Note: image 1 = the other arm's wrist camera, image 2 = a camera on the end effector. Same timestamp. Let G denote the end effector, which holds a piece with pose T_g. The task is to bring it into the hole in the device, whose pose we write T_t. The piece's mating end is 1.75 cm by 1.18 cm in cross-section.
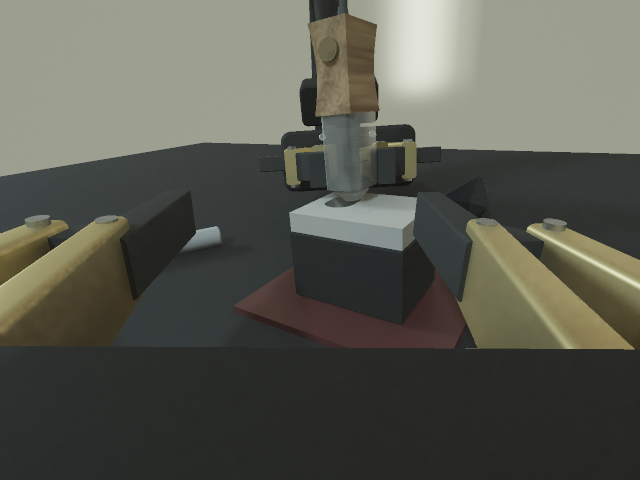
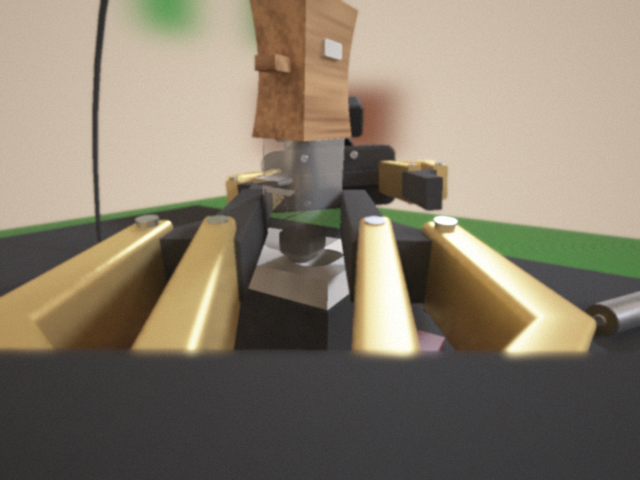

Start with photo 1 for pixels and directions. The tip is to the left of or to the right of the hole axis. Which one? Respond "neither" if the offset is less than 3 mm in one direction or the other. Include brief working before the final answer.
Tip at (353, 198), hole at (343, 201)
Gap along the axis ≈ 0.4 mm
Pushed straight in, it lands at (353, 199)
Its miss has a component of 10.4 px to the right
Scale that way ≈ 2.14 px/mm
Offset = 10.4 / 2.14 = 4.9 mm
Answer: Right
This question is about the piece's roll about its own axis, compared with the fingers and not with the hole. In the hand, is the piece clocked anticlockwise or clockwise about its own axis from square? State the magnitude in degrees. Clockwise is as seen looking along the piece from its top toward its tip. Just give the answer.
Clockwise, 31 degrees
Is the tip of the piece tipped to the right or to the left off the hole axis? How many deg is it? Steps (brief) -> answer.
Tip at (353, 198)
50 mm back along its center line: (347, 83)
If it were straight, that would be at (349, 83)
The difference has a component of 2.3 px to the left
At about 2.37 px/mm, that's 2.3 / 2.37 = 1.0 mm
Its top leans asin(1.0 / 50) = 1° that way, so its tip points to the right
Answer: Right, 1 degree
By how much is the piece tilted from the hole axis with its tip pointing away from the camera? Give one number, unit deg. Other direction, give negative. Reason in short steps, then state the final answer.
If it were straight, the piece would be seen about 74° from end-on
It's seen about 78° from end-on
Its top leans 78 - 74 = 4° further from the camera, so its tip points nearer to the camera
Answer: -4
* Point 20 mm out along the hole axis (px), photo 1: (341, 158)
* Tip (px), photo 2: (302, 257)
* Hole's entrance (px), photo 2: (317, 256)
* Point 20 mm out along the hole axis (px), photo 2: (318, 197)
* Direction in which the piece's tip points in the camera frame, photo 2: [-0.03, 0.95, 0.32]
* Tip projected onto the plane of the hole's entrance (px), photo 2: (302, 258)
